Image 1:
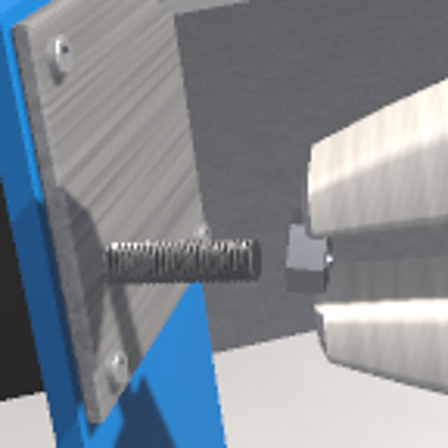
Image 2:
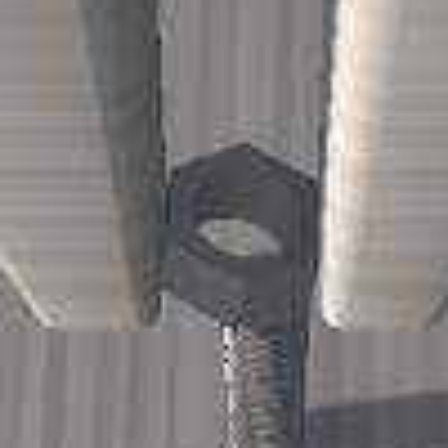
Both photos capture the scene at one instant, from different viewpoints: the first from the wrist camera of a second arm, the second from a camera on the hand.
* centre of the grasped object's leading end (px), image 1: (290, 249)
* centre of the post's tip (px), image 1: (256, 259)
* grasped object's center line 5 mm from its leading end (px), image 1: (328, 253)
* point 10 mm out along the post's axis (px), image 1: (330, 257)
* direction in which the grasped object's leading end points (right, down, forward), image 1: [-0.98, -0.09, 0.20]
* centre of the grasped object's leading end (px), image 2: (233, 263)
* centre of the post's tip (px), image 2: (267, 286)
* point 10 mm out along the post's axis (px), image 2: (268, 193)
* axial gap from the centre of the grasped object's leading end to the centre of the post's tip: 5.2 mm
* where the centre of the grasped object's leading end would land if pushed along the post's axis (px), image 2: (234, 309)
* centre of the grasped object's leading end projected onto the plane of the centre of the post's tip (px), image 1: (251, 250)
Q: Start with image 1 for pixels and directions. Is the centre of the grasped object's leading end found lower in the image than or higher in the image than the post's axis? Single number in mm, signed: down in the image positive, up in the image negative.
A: -1.3
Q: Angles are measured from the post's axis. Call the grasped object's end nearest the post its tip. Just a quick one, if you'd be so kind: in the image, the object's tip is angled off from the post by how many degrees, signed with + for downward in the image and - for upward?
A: -7°
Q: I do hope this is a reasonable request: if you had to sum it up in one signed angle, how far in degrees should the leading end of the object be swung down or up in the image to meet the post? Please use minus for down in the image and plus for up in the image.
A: -7°
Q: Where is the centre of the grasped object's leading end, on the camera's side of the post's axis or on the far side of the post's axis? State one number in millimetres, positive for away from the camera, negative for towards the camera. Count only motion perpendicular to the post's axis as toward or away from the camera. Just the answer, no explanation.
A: -2.5
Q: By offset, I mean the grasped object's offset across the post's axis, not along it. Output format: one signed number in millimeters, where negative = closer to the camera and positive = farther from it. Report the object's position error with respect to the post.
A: -2.5
